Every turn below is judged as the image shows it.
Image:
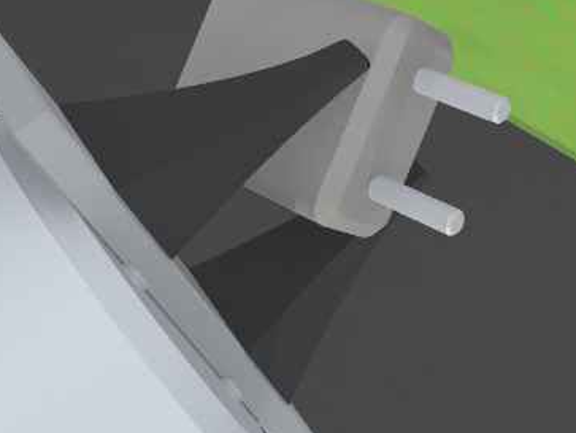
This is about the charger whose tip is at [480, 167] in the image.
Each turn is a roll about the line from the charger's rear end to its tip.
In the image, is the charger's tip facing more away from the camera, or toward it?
Toward
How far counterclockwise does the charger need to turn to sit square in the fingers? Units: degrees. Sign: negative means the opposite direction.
-27
